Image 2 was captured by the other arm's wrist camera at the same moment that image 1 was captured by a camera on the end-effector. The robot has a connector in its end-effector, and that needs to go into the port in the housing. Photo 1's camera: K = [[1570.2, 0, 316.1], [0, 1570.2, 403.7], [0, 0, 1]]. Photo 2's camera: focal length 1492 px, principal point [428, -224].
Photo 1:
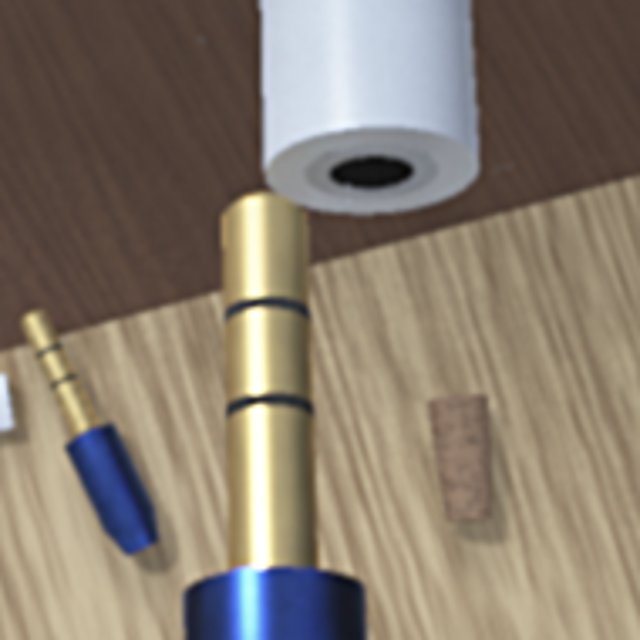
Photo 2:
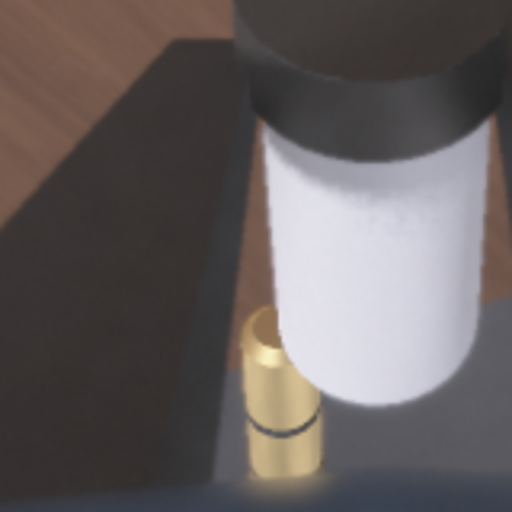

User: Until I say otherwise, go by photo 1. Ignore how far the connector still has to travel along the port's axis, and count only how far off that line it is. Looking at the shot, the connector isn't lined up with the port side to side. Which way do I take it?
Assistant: Right
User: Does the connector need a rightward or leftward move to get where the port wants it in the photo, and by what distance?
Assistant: Rightward, 8.2 mm
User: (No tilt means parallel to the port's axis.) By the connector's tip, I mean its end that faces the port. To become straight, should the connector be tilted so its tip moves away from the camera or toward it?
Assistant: It should be tilted so its tip moves toward the camera.
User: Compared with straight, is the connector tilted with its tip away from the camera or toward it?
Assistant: It's tilted with its tip away from the camera.
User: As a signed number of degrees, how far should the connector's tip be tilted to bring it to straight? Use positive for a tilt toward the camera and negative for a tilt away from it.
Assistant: +7°
